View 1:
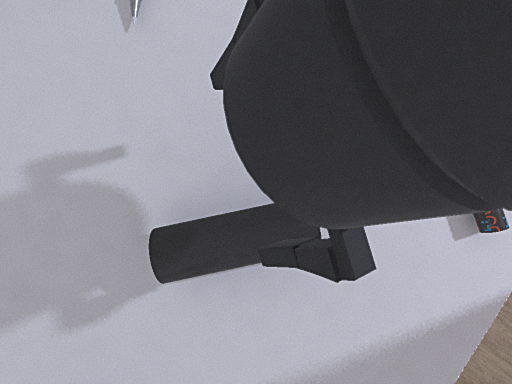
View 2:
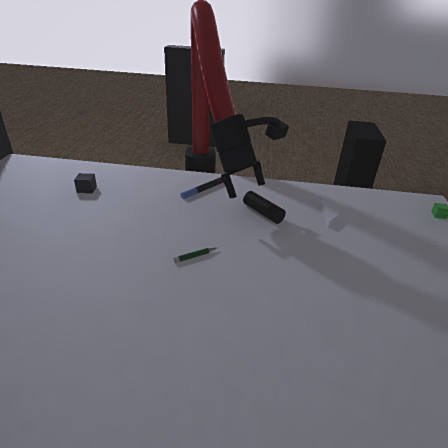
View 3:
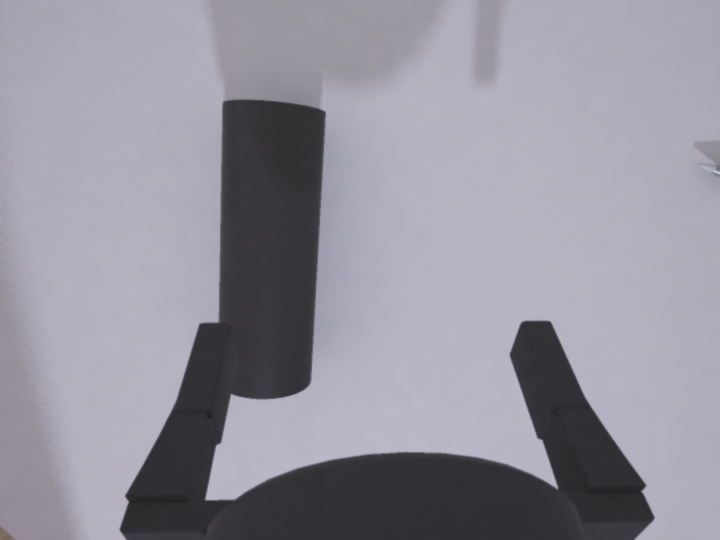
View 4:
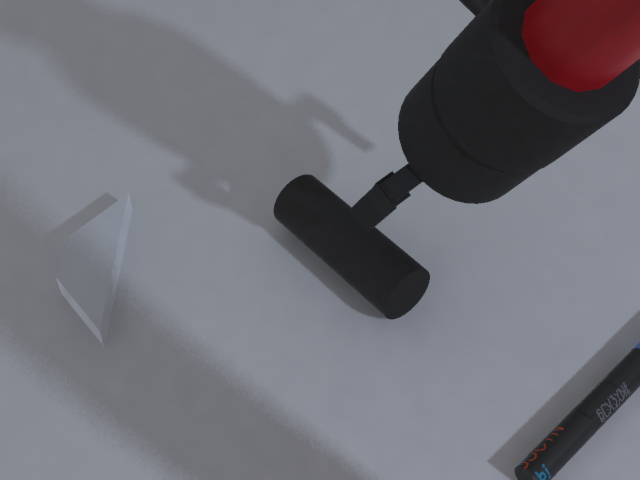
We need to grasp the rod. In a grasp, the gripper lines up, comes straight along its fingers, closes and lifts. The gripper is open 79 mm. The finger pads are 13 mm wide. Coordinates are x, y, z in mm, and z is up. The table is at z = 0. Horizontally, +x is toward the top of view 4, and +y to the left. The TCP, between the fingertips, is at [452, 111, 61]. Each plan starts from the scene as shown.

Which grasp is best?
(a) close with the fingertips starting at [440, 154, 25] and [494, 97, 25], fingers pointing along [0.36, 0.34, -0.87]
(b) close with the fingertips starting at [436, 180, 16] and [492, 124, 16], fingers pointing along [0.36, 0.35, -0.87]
(b)

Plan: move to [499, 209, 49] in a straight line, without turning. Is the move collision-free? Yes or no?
Yes

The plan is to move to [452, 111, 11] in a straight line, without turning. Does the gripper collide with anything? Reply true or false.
true

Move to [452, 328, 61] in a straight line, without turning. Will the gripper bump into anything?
No.

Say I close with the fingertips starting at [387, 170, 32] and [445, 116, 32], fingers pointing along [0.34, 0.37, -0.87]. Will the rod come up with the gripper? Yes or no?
No

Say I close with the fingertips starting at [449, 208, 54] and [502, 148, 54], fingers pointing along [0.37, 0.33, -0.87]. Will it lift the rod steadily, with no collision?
No

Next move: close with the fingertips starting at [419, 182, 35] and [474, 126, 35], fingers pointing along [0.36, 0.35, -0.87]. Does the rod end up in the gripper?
No.

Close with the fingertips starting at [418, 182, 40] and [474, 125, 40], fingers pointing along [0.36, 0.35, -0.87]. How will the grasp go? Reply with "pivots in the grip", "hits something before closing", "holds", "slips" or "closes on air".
closes on air

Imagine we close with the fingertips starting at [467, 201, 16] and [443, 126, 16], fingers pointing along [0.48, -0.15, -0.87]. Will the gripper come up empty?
Yes

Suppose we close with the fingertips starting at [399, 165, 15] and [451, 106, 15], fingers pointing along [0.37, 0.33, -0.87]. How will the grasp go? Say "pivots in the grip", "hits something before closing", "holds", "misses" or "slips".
holds

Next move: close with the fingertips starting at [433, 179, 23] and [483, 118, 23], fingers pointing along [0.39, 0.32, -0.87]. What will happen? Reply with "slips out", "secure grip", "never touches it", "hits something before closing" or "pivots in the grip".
secure grip

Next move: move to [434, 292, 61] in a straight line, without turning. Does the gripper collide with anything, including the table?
No.

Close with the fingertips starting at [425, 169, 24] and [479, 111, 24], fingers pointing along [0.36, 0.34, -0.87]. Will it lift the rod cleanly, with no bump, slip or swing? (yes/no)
yes
